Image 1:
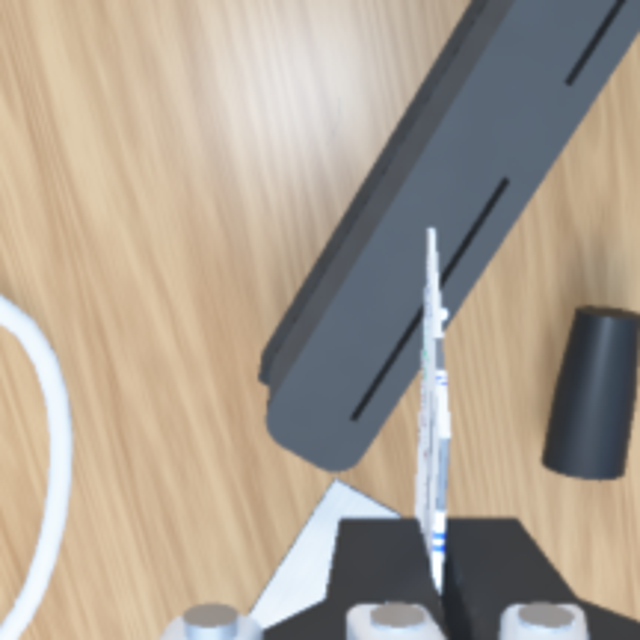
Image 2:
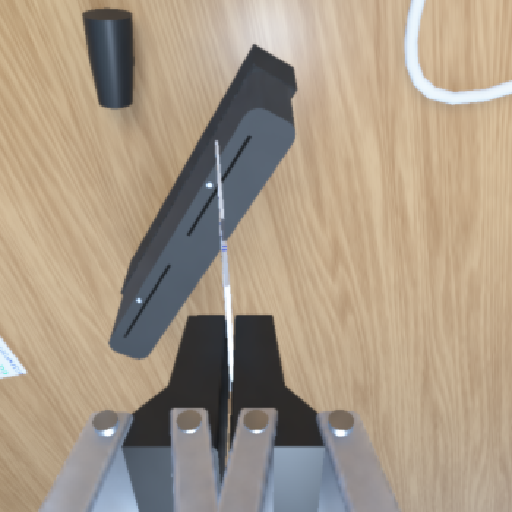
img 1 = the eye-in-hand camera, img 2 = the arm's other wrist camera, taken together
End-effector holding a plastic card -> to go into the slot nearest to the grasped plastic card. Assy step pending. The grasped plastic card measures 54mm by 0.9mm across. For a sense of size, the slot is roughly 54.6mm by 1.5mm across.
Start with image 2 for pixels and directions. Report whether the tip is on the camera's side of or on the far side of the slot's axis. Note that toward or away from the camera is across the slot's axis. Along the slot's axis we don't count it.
Camera's side
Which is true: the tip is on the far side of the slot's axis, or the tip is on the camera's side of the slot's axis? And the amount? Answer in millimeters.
9 mm to the camera's side
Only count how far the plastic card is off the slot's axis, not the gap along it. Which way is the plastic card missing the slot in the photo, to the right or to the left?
It's missing it to the right.
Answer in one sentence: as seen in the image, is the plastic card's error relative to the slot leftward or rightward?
Its error is rightward.
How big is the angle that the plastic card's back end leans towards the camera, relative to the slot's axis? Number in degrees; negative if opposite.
7
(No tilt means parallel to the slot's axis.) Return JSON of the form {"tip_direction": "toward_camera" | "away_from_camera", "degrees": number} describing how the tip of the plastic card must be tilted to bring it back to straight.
{"tip_direction": "toward_camera", "degrees": 7}
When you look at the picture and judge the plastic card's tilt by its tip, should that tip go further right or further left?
The tip should go further right.
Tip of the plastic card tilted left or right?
Left
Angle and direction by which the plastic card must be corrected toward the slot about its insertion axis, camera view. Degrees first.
31° clockwise
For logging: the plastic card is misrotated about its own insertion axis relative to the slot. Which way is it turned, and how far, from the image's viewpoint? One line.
counterclockwise 31 degrees
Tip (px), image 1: [423, 388]
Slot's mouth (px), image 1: [426, 304]
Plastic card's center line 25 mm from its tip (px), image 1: [425, 446]
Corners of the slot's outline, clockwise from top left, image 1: [501, 180], [508, 184], [357, 419], [351, 415]
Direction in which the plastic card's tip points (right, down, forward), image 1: [0.09, -0.46, 0.88]
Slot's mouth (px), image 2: [217, 188]
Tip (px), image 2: [220, 213]
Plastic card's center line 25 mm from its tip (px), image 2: [223, 248]
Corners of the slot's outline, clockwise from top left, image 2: [247, 136], [250, 138], [190, 234], [187, 233]
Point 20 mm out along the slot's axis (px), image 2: [214, 214]
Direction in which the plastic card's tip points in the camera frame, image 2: [-0.07, -0.50, 0.86]
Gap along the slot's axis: 32 mm
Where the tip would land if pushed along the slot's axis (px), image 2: [225, 170]
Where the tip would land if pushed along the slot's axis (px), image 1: [406, 347]
